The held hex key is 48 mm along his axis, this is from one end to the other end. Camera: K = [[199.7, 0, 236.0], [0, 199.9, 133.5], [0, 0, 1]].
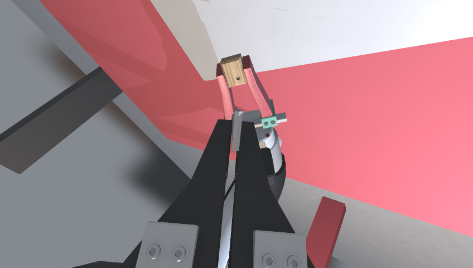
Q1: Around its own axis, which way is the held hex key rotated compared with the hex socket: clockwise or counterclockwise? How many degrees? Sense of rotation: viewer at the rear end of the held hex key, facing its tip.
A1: Hard to tell from this view: probably between 46.0° clockwise and 13.0° counterclockwise. I'd look again from closer, or from another side.
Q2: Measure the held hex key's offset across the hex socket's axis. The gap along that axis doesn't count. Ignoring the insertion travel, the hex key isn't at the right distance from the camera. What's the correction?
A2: Bring it closer to the camera.
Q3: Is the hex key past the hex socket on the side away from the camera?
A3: Yes
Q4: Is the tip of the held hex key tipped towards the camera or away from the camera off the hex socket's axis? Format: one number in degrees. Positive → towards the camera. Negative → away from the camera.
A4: -13.1
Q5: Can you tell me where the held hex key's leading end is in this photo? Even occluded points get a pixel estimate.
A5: (234, 116)
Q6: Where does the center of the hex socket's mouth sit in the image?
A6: (238, 78)
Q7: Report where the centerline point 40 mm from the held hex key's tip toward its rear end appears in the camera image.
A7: (235, 140)
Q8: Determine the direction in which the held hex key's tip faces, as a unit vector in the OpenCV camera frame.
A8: [-0.02, -0.37, 0.93]
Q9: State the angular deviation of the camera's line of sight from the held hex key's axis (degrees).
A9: 16.5°
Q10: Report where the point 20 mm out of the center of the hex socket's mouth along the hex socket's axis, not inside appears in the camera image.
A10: (237, 85)
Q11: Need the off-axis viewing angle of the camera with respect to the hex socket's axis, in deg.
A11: 18.9°
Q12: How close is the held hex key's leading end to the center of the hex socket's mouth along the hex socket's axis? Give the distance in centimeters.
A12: Can't tell exactly at this size: about 5.60 to 7.60 cm. A closer look would settle it.
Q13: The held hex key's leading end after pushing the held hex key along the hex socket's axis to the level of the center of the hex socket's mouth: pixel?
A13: (238, 79)
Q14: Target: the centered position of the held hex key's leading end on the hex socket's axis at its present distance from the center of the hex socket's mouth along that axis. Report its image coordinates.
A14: (233, 113)
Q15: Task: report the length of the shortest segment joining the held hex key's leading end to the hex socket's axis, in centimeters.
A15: 0.17 cm
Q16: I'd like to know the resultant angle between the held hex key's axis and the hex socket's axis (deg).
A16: 13.4°
